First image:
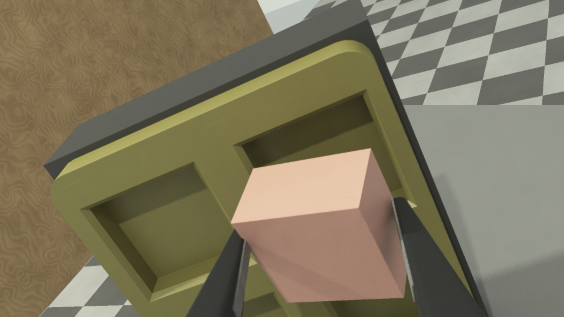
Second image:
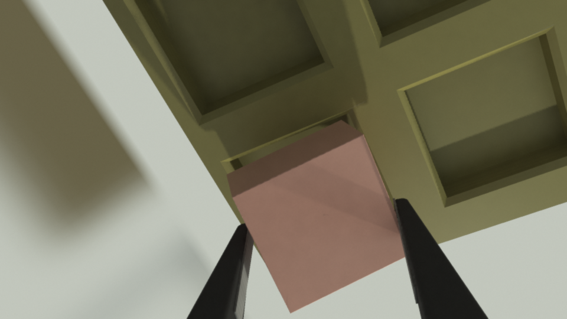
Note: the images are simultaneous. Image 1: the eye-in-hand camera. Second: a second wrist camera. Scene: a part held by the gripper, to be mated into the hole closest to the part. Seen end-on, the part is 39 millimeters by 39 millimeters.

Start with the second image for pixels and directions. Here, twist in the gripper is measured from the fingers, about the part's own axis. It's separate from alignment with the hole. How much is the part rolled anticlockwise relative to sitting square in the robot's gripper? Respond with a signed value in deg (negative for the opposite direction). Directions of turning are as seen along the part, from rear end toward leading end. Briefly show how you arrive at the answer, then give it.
Across its leading end, its midline runs from (253, 227) to (364, 174)
Square in the fingers, that would run from (248, 216) to (367, 186)
So it's rolled about 12° anticlockwise
=> +12
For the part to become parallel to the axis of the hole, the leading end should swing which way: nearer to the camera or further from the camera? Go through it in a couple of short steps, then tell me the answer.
Leading end at (308, 201)
20 mm back along its center line: (323, 222)
If it were straight, that would be at (308, 239)
The difference has a component of 14.7 px nearer to the camera
At about 2.87 px/mm, that's 14.7 / 2.87 = 5.1 mm
Its rear end leans asin(5.1 / 20) = 15° that way, so its leading end points further from the camera
=> Nearer
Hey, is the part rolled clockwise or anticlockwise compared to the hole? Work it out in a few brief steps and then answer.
Across its leading end, its midline runs from (253, 227) to (364, 174)
Matched to the hole, that would run from (254, 230) to (362, 172)
So it's rolled about 3° clockwise
=> Clockwise
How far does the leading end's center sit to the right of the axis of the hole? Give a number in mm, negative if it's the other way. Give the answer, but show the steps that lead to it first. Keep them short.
Leading end at (308, 201), hole at (314, 192)
Gap along the axis ≈ 10.8 mm
Pushed straight in, it lands at (309, 183)
Its miss has a component of 5.0 px to the left
Scale that way ≈ 3.0 px/mm
Offset = 5.0 / 3.0 = 1.7 mm
=> -1.7
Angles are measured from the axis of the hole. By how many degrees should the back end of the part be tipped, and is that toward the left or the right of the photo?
12°, toward the left.
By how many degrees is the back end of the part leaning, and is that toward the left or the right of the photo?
12°, toward the right.
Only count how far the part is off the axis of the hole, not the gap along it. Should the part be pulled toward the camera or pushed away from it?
pushed
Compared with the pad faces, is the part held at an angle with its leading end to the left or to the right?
Left
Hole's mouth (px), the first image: (326, 176)
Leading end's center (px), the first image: (332, 203)
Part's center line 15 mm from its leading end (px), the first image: (323, 239)
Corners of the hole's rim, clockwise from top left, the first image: (240, 147), (362, 97), (409, 203), (295, 244)
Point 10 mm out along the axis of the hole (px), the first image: (327, 192)
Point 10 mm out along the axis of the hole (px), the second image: (313, 209)
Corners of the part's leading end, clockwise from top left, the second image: (226, 174), (341, 119), (385, 225), (278, 278)
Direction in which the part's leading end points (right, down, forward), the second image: [-0.16, -0.24, 0.96]
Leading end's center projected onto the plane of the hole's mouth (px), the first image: (331, 185)
